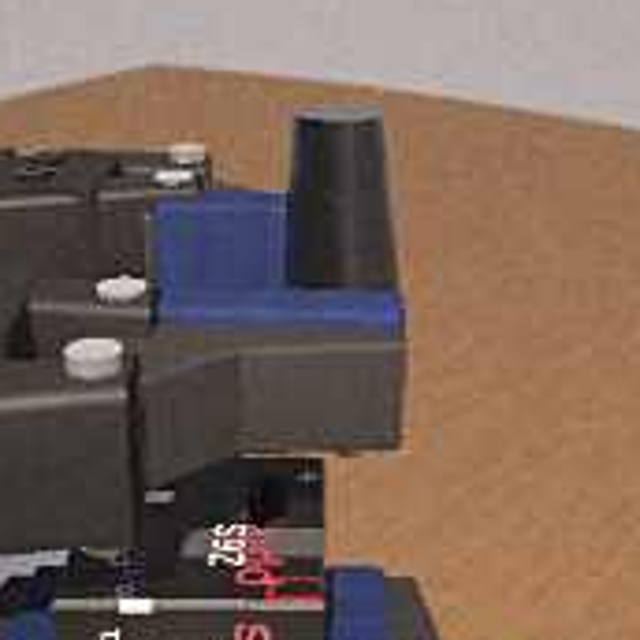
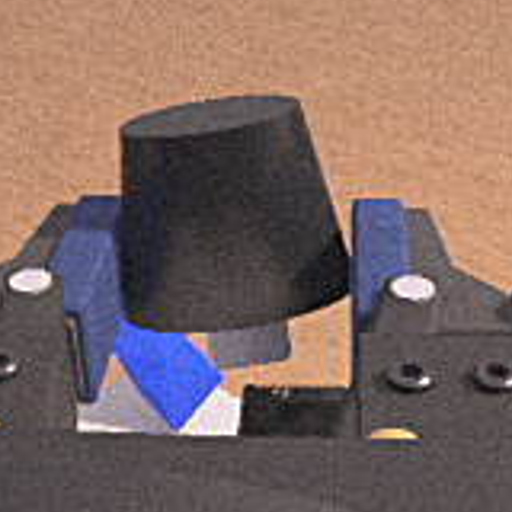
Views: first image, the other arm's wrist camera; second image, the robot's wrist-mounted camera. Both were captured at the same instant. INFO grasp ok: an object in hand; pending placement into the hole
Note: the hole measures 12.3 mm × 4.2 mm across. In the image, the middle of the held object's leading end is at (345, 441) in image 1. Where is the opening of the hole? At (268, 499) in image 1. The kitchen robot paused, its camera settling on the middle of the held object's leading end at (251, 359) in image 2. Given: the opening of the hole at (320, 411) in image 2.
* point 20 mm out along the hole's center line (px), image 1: (265, 320)
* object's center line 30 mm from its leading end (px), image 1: (337, 172)
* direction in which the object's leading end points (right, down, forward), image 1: [0.03, 0.88, 0.47]
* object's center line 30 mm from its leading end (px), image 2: (217, 163)
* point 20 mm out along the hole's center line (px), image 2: (321, 280)
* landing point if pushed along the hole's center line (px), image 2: (251, 372)
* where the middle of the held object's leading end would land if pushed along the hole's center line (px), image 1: (345, 458)

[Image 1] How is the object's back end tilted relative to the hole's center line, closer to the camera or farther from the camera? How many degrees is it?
farther, 6°

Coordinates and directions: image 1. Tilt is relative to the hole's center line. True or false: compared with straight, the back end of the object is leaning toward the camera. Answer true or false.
false

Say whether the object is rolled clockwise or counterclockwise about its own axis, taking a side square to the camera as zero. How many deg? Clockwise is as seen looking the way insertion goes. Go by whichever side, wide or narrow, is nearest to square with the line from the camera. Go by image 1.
counterclockwise, 8°

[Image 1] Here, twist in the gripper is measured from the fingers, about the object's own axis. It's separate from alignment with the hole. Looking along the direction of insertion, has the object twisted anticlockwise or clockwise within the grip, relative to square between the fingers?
anticlockwise

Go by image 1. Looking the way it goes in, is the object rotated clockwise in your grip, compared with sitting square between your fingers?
No

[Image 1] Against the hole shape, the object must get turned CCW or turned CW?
CW

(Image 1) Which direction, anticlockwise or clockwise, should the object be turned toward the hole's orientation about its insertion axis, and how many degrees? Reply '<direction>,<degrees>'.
clockwise,8

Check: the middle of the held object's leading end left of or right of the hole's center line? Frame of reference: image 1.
right

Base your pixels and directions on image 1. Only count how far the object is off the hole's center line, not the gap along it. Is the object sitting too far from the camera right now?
Yes

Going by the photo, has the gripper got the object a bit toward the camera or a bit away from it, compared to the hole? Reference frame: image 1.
A bit away from the camera, 9.3 mm.

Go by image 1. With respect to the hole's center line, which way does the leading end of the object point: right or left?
right

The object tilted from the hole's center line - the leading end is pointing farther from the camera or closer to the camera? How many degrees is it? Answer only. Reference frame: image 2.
farther, 2°
